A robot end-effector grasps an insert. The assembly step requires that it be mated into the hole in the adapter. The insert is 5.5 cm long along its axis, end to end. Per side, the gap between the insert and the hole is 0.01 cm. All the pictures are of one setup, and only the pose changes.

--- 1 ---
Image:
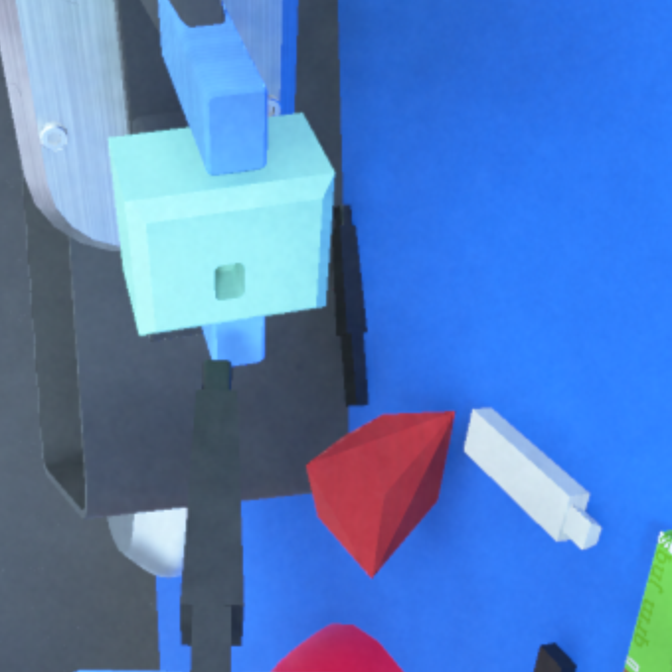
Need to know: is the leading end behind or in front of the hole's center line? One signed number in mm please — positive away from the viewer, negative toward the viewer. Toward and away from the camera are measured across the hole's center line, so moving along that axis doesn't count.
5.7
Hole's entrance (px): (229, 282)
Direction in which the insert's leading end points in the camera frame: [0.01, -0.73, 0.68]
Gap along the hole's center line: 8.6 mm

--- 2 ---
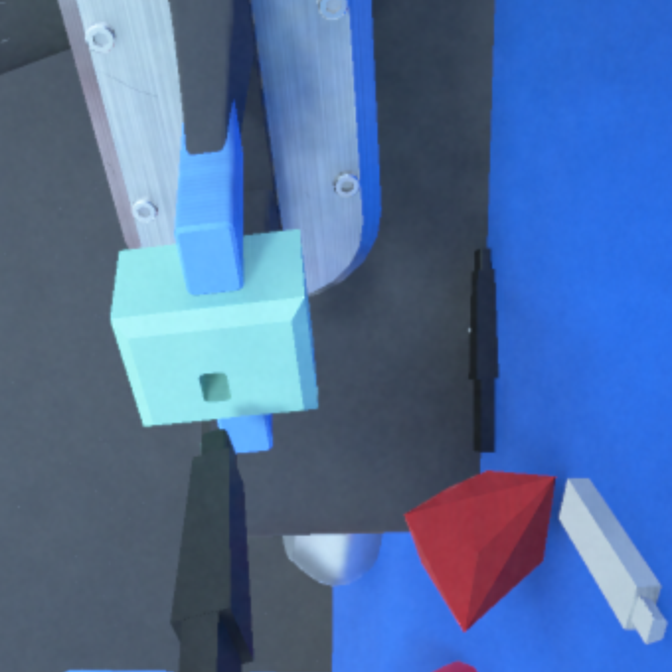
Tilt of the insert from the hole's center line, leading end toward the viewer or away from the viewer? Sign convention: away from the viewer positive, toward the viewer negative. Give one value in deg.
15
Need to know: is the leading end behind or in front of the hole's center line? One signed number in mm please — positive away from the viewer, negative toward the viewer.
1.3
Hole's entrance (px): (215, 387)
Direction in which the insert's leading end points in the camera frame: [0.01, -0.54, 0.84]
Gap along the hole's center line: 9.2 mm

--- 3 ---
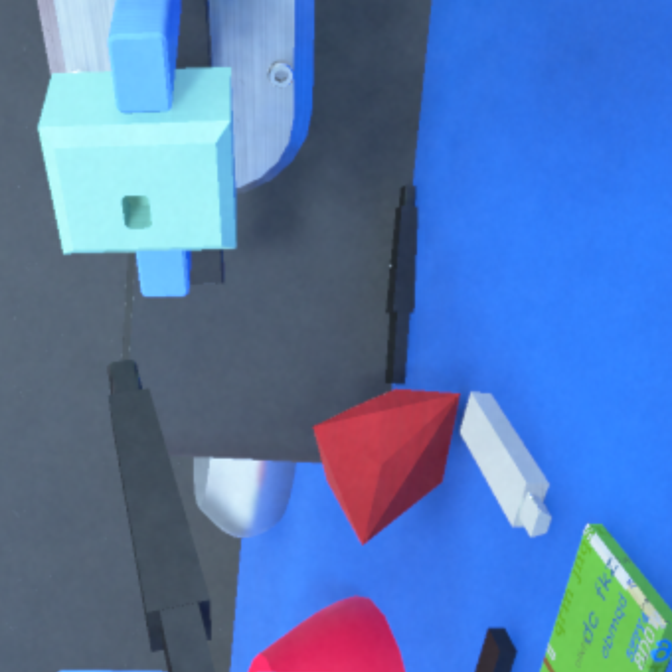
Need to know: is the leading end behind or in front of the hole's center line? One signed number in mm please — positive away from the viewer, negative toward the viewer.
3.8
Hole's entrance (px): (136, 212)
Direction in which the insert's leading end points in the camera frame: [-0.23, -0.73, 0.65]
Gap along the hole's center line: 27.7 mm

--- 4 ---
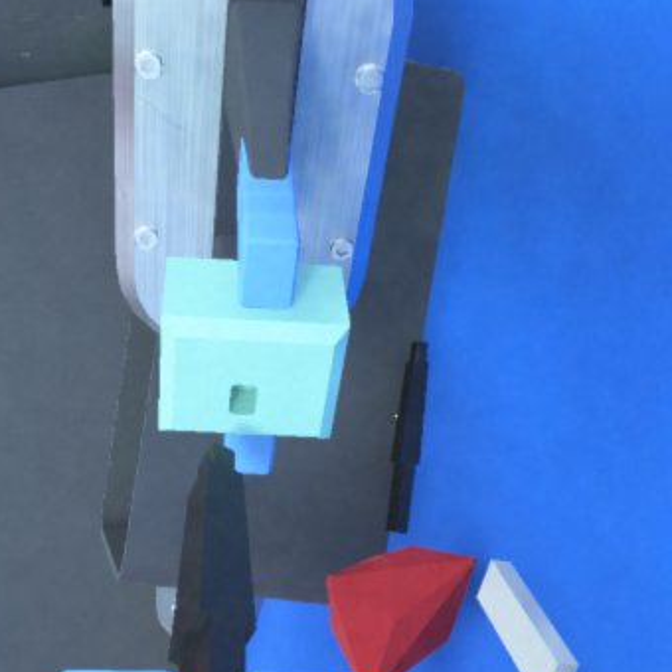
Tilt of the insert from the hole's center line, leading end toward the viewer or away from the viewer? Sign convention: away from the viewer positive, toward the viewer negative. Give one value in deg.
13
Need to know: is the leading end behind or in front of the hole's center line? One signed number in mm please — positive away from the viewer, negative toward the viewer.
0.3
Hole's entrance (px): (243, 400)
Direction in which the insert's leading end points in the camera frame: [0.00, -0.49, 0.87]
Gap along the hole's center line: 11.6 mm

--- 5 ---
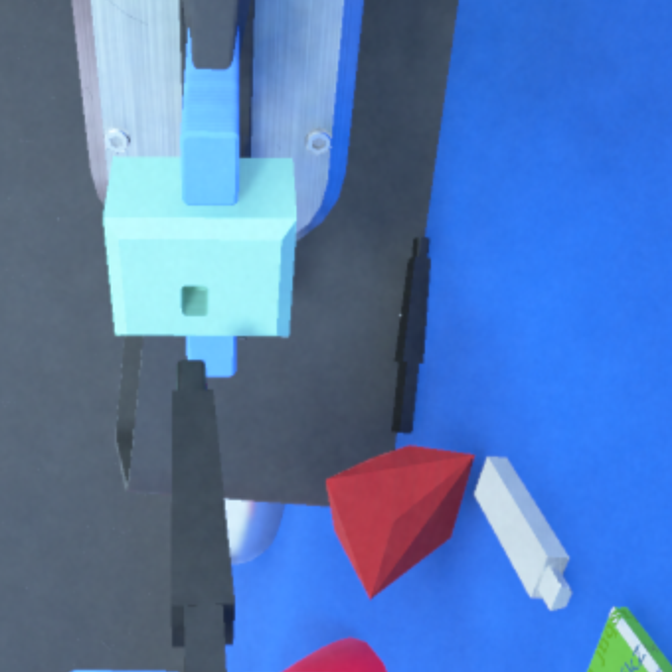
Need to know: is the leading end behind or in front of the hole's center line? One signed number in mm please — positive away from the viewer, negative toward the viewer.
-3.2
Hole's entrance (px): (194, 301)
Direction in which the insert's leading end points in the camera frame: [-0.06, -0.73, 0.68]
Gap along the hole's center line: 17.5 mm

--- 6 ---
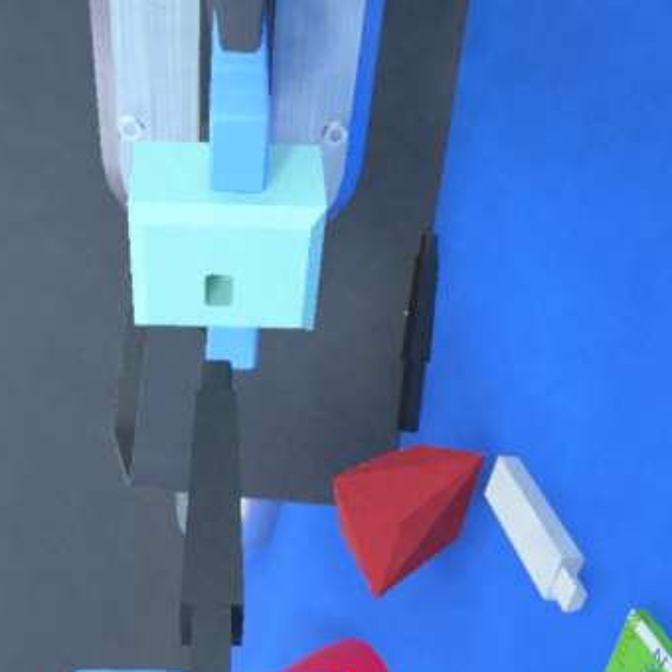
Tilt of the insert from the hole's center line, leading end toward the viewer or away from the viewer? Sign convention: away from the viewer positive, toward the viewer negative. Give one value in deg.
0
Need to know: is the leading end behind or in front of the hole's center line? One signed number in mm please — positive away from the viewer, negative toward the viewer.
0.0
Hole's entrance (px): (218, 290)
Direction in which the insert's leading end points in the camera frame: [0.01, -0.73, 0.68]
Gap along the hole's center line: 15.8 mm

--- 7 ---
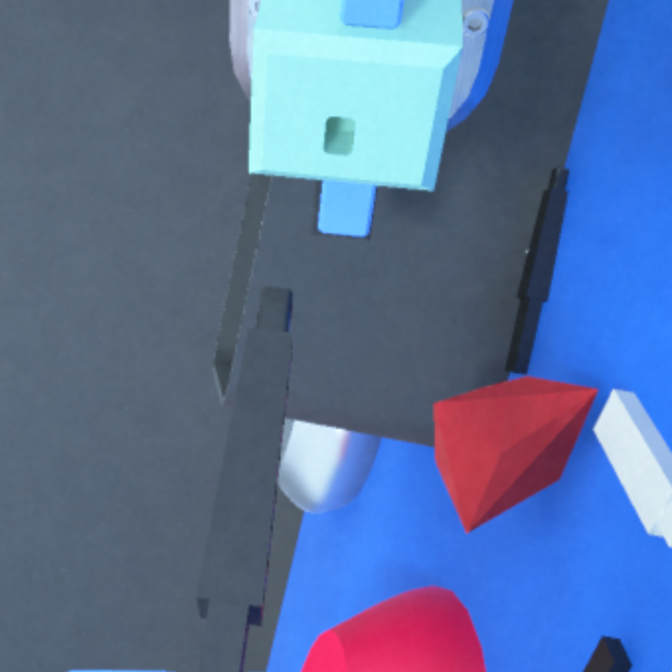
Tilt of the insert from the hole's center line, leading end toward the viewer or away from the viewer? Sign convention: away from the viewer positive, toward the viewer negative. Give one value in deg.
-17
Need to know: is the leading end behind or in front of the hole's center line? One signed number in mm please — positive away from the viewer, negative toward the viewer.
3.1
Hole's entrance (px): (339, 136)
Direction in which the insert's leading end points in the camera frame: [0.15, -0.90, 0.41]
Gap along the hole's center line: 28.8 mm

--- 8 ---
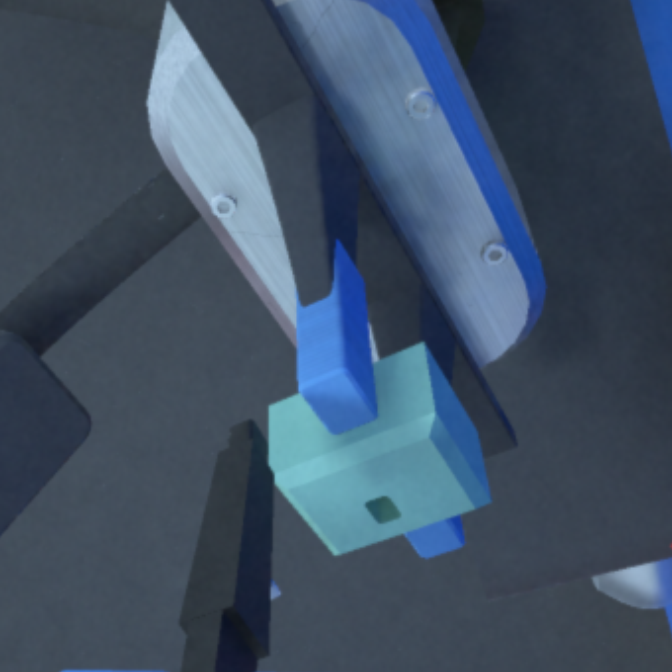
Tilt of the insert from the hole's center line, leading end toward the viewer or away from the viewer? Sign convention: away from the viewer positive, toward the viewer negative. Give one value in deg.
11
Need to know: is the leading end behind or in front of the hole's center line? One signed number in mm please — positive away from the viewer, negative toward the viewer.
-17.8
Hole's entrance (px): (383, 510)
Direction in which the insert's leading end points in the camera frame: [0.09, -0.56, 0.82]
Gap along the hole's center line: 2.4 mm
